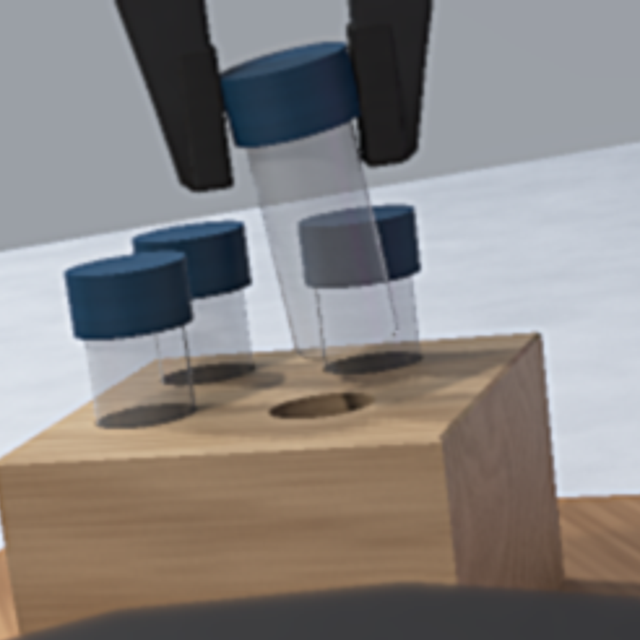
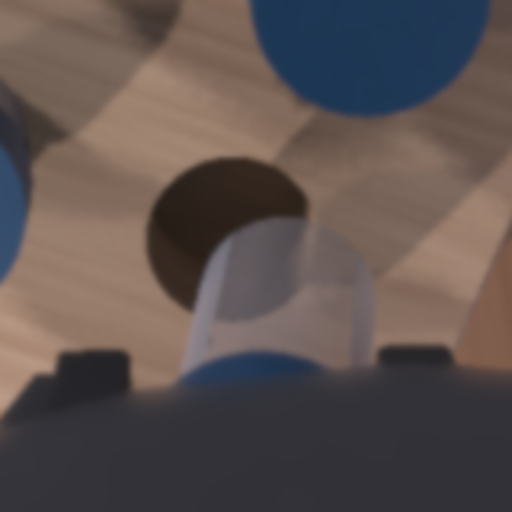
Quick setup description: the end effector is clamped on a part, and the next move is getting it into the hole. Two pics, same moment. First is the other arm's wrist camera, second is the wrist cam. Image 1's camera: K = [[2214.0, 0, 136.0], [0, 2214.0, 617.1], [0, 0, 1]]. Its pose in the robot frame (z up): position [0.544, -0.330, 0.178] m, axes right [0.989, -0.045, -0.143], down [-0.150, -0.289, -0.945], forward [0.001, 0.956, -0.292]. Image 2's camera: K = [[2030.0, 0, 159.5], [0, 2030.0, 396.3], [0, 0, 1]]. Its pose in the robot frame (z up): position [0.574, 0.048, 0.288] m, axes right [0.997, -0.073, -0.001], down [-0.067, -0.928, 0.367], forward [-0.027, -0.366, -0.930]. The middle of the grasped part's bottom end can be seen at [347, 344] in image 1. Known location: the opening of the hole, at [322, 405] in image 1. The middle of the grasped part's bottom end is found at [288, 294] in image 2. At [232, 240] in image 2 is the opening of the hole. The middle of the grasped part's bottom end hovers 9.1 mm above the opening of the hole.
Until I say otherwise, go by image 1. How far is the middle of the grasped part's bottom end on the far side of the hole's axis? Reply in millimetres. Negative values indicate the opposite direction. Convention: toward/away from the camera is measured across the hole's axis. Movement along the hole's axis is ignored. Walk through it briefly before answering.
Image 1: tip at [347, 344], hole at [322, 405]
Image 2: tip at [288, 294], hole at [232, 240]
Let g be the gap along the axis, d the offset away from image 1's camera, and s the offset to the right in image 1
s ≈ 4.8 mm
In image 1 it looks 8.4 mm out along the axis: 0.98 g + 0.21 d = 8.4
In image 2 it looks 5.3 mm out along the axis: 0.3 g - 0.94 d + 0.14 s = 5.3
Solving: g = 9.0 mm, d = -2.0 mm
Answer: -2.0
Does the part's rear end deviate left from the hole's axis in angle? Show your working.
Tip at [347, 344]
30 mm back along its center line: [301, 144]
If it were straight, that would be at [323, 137]
The difference has a component of 23.2 px left
At about 7.09 px/mm, that's 23.2 / 7.09 = 3.3 mm
Its rear end leans asin(3.3 / 30) = 6° that way, so its tip points right
Answer: Yes
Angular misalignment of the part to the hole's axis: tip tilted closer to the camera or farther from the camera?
Farther
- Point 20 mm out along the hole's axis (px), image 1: [305, 272]
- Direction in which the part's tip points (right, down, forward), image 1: [0.25, 0.90, 0.35]
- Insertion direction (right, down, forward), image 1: [0.14, 0.95, 0.29]
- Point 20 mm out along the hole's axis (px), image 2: [239, 311]
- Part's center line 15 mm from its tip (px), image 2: [278, 366]
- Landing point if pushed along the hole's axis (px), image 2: [282, 263]
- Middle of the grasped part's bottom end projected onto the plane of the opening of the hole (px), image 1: [354, 404]
